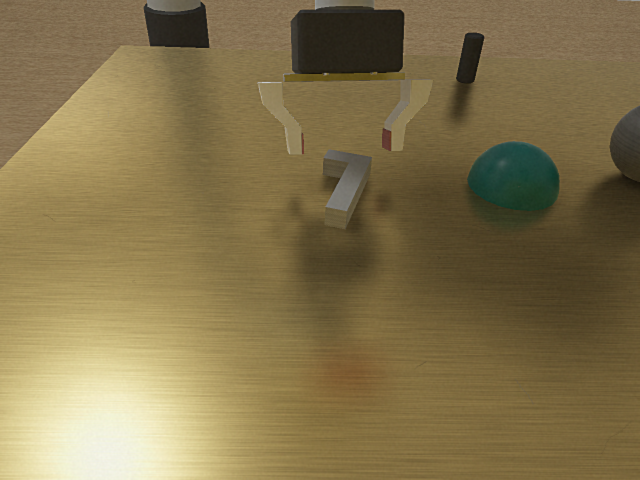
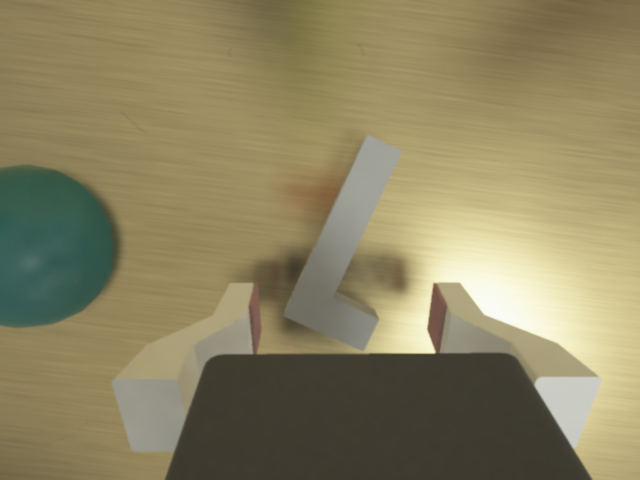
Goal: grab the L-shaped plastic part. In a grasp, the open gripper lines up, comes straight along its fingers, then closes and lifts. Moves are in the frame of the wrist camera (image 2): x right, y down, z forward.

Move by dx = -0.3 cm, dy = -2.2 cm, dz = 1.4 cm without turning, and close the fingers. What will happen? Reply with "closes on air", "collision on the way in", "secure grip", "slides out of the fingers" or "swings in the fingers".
secure grip

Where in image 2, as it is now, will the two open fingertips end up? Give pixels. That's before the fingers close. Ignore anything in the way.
[256, 249] and [412, 248]
